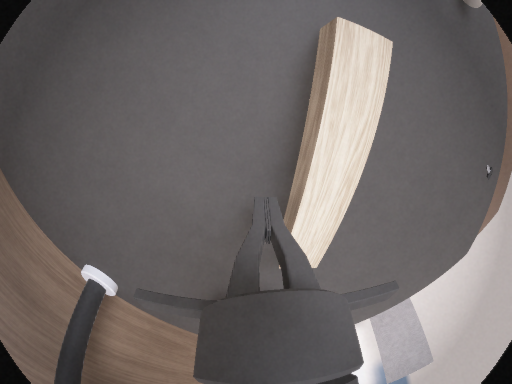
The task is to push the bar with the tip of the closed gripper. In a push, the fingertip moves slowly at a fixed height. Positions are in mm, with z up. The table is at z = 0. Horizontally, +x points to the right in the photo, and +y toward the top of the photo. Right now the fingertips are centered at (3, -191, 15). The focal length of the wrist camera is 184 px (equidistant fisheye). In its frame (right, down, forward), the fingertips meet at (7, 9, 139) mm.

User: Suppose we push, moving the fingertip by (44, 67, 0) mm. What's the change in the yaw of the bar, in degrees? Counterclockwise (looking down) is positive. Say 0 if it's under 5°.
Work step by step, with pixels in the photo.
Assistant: The push goes from (265, 203) to (336, 116).
In the photo, it goes mostly up.
The center of mass is at (327, 170).
The push's line passes left of the center of mass.
Pushing up, left of the center of mass, turns it clockwise.
Answer: -9
